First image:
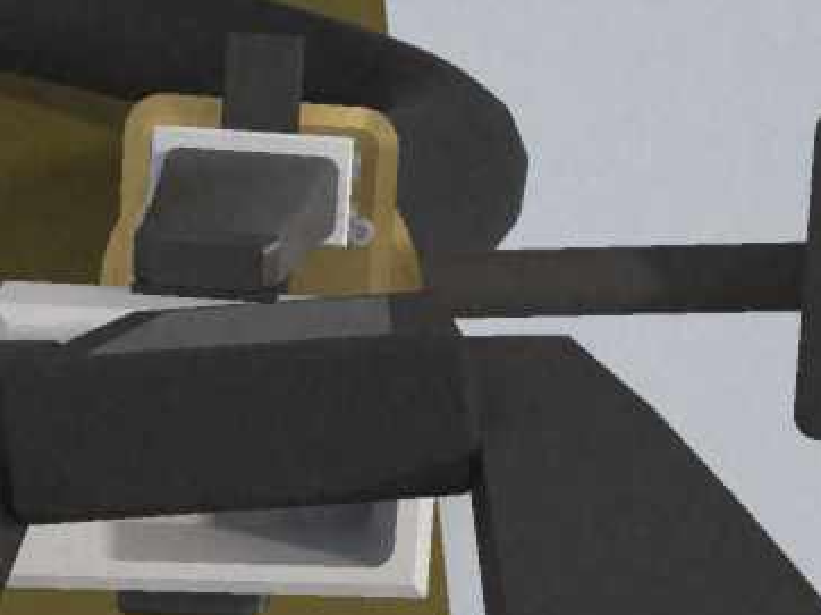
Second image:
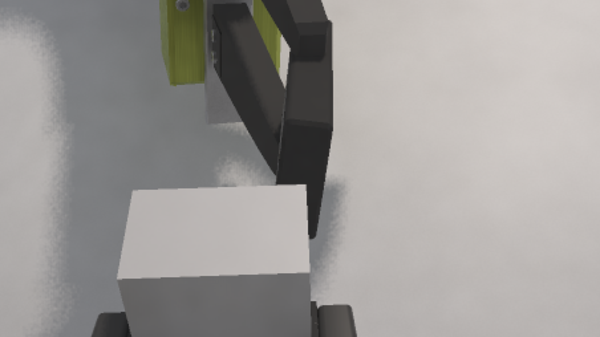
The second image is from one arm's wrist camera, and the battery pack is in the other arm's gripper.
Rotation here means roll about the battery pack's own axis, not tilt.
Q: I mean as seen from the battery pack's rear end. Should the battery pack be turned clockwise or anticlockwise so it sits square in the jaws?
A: Clockwise

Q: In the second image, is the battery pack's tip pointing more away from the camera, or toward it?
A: Toward

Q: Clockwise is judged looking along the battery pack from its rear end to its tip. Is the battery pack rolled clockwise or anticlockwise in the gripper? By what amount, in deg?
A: Anticlockwise, 3°

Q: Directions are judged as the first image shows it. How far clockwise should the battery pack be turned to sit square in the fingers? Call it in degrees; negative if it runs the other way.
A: 3
